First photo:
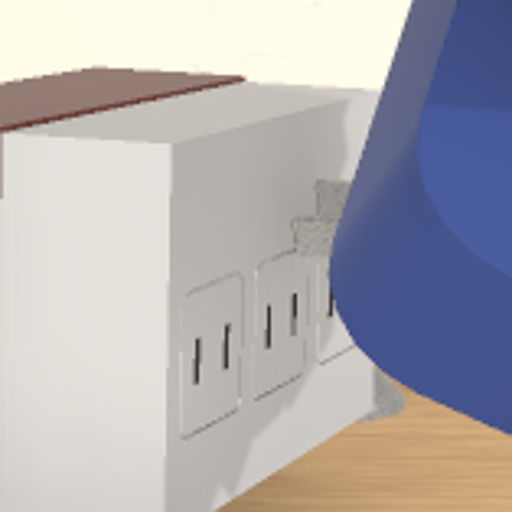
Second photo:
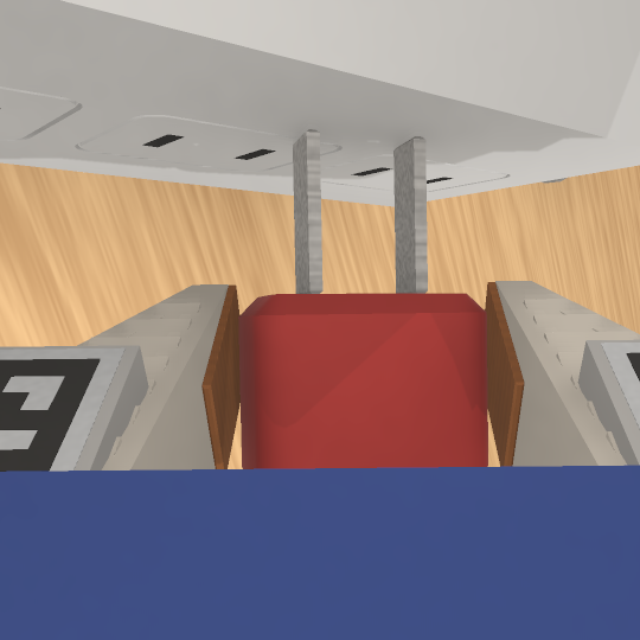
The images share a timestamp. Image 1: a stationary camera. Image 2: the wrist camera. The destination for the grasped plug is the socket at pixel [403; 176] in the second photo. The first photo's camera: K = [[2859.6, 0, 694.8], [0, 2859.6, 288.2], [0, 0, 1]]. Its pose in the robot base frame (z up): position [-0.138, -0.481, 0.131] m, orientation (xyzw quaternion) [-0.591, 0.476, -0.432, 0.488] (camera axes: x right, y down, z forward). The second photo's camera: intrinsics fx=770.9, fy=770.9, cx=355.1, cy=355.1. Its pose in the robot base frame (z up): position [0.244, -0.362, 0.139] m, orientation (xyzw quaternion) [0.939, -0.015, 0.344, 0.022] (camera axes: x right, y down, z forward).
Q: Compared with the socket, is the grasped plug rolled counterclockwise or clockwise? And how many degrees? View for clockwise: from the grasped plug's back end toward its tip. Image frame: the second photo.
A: counterclockwise, 21.6°

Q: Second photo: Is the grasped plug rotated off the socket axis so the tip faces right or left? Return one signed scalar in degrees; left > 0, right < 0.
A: 0.3

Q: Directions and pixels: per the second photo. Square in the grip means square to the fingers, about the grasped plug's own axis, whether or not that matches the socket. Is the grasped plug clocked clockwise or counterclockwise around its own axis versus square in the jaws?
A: clockwise

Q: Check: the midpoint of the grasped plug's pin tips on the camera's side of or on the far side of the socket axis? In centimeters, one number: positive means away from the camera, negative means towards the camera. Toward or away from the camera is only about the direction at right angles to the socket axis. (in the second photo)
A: -2.6

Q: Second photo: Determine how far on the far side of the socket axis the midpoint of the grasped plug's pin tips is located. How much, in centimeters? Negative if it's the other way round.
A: -2.6
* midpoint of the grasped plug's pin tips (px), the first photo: x=305, y=217
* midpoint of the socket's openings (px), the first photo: x=341, y=292
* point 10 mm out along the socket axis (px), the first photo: x=398, y=296
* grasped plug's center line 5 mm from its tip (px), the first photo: x=335, y=218
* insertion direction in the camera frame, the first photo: [-0.98, -0.07, 0.17]
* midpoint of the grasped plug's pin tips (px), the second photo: x=358, y=138
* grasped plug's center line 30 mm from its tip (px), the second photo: x=363, y=396
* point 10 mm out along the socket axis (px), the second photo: x=403, y=243
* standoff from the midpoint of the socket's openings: 0.0 cm
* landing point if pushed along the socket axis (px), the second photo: x=358, y=137
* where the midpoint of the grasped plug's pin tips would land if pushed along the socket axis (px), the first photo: x=304, y=217
